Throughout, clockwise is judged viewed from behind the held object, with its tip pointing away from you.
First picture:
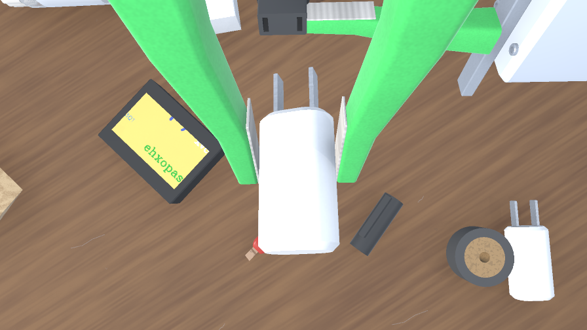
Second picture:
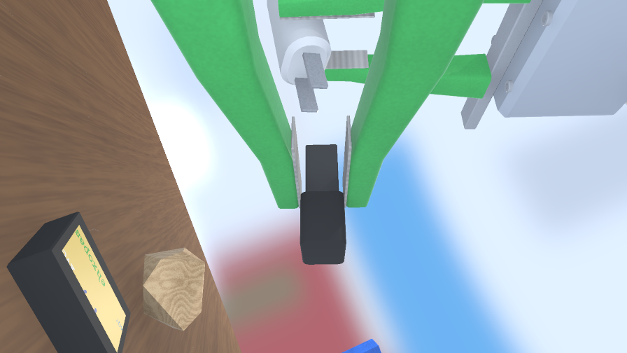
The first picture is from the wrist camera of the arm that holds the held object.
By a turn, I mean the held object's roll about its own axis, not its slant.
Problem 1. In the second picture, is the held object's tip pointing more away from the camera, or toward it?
toward
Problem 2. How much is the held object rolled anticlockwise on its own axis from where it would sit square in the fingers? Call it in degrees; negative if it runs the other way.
17
